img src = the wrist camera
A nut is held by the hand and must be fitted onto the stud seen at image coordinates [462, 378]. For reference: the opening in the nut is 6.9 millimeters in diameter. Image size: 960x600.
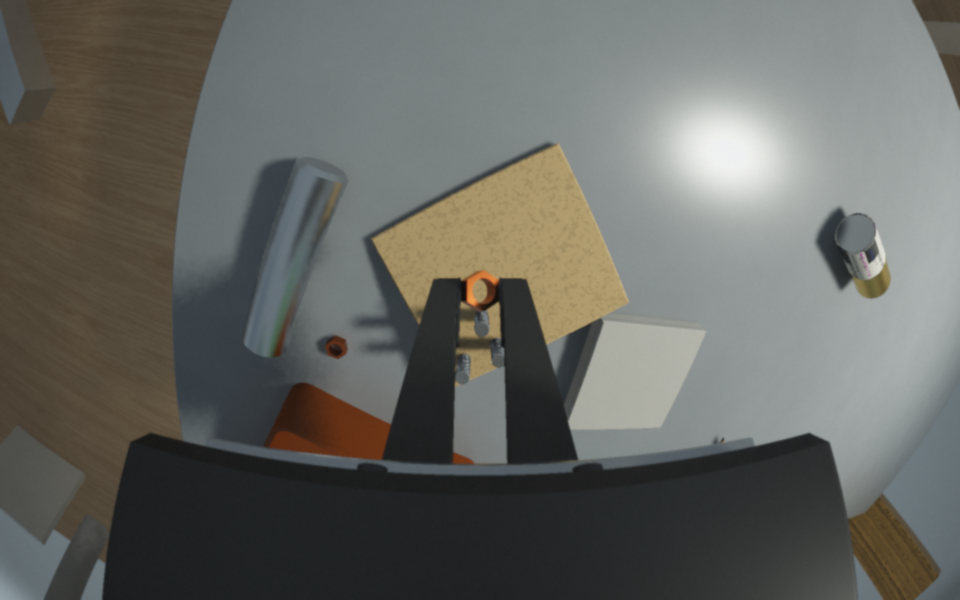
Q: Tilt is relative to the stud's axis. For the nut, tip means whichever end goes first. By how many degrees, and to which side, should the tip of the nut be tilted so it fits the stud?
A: 24° to the right

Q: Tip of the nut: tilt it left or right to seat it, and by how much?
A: Right by 24°

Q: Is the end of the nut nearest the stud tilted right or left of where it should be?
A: left

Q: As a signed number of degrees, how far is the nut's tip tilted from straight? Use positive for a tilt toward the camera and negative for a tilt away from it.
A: -16°

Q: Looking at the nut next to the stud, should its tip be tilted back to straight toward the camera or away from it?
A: Its tip should be tilted back toward the camera.

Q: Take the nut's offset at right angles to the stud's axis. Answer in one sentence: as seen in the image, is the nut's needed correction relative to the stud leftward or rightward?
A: Its needed correction is leftward.

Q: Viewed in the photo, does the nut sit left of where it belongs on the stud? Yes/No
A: No

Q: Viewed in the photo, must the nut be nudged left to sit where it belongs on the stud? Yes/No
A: Yes

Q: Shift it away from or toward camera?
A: Away
